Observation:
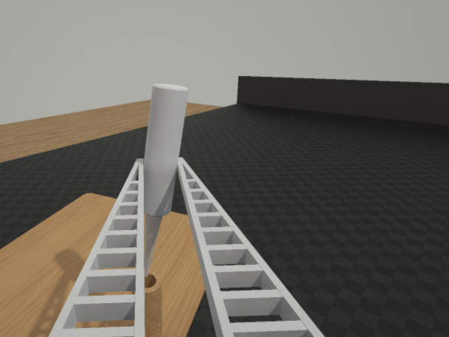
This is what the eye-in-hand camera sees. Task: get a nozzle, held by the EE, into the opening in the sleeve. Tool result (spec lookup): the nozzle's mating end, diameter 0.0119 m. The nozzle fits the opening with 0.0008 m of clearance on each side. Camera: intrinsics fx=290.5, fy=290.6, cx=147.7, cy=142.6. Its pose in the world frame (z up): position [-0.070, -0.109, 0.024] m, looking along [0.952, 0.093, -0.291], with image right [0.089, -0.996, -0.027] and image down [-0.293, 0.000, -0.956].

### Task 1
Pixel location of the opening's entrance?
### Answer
(146, 280)
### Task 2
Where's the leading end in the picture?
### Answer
(146, 275)
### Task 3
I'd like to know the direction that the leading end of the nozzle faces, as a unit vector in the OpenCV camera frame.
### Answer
[-0.11, 0.95, 0.28]
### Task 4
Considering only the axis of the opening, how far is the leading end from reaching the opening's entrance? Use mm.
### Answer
2.2 mm
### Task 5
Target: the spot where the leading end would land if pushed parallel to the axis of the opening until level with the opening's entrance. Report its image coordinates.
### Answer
(146, 278)
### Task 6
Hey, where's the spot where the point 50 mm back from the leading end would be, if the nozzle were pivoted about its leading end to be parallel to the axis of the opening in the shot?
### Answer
(143, 210)
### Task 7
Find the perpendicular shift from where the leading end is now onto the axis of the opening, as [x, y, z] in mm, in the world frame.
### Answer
[-2.1, -0.4, 0.0]
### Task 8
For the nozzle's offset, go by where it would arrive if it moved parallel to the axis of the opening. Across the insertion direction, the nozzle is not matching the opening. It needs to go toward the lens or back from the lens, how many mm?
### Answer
Toward the lens, 2.1 mm.
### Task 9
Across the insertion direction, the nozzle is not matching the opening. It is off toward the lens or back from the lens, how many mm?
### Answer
Back from the lens, 2.1 mm.
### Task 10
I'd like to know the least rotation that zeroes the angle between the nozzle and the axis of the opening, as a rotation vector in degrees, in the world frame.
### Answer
[-8, -1, 0]
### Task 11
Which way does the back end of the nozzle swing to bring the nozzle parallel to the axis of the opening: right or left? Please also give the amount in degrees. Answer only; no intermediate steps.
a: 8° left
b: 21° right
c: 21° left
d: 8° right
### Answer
a
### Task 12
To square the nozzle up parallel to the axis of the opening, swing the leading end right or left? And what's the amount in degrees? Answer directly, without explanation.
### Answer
right, 8°
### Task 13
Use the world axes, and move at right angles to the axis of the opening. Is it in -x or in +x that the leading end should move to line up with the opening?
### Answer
-x
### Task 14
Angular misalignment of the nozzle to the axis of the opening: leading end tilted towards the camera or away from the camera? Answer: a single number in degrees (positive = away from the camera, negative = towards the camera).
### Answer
0
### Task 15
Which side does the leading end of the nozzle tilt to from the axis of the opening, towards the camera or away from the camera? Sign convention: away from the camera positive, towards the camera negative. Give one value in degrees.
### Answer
0
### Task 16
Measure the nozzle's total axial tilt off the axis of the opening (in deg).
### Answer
8°
